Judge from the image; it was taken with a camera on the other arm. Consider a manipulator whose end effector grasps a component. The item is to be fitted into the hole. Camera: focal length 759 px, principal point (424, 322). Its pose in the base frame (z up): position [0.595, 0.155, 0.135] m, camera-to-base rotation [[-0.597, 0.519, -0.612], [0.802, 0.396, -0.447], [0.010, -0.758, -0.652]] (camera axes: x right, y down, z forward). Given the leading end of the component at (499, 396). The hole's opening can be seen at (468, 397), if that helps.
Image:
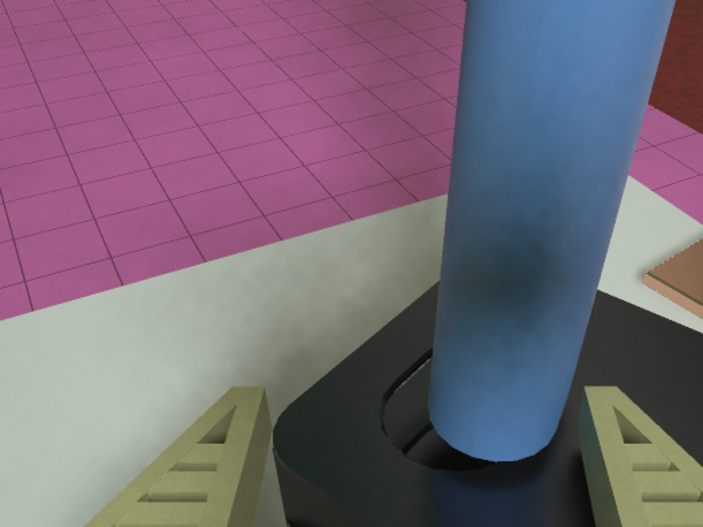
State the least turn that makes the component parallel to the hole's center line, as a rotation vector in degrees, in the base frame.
[3, 1, 0]
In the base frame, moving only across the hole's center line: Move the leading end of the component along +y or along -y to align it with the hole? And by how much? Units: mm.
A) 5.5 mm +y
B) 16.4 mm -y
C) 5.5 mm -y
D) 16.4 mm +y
C
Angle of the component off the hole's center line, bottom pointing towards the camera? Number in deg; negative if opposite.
0
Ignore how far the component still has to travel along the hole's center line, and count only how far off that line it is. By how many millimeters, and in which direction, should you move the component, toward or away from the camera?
1.9 mm away from the camera
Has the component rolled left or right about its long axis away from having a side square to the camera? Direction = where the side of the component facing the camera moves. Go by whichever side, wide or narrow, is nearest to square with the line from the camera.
Left
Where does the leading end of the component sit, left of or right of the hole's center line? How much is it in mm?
Right, 5.3 mm
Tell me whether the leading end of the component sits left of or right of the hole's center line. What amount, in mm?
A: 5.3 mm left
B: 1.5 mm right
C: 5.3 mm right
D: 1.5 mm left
C
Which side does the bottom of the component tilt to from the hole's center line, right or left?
Left
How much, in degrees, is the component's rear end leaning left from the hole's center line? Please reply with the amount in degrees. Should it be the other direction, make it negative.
-3
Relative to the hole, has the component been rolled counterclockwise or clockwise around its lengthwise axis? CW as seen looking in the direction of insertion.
Counterclockwise
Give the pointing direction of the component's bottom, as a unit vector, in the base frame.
[0.02, -0.05, -1.00]
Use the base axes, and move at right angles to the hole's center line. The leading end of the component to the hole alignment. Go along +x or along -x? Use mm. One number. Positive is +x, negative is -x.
1.0
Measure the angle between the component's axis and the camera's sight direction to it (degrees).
44°
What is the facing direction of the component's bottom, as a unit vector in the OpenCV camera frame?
[-0.06, 0.75, 0.66]
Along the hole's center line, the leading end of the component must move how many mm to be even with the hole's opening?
2.7 mm
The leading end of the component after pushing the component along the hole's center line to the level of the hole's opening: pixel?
(498, 407)
